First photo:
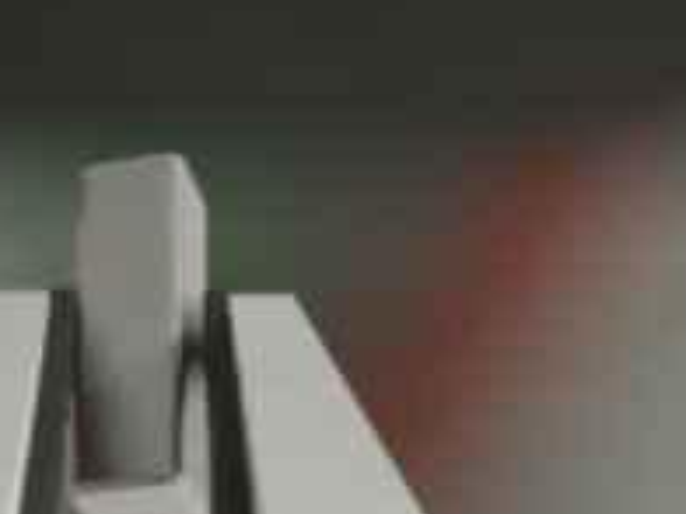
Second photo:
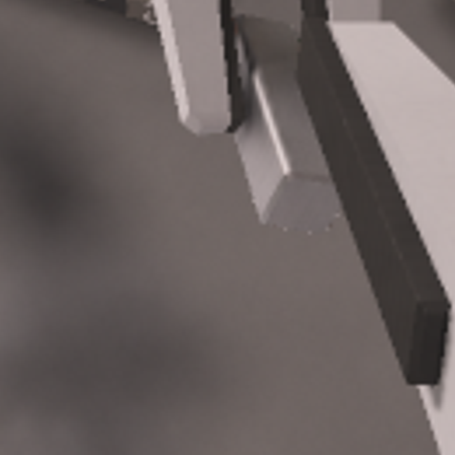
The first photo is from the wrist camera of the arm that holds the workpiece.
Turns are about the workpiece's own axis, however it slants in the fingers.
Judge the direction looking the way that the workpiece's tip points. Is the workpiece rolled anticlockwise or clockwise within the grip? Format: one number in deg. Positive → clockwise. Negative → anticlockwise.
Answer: -17.0

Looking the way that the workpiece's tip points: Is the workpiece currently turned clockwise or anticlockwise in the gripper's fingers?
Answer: Anticlockwise

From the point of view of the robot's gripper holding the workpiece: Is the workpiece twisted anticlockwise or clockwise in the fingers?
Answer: Anticlockwise
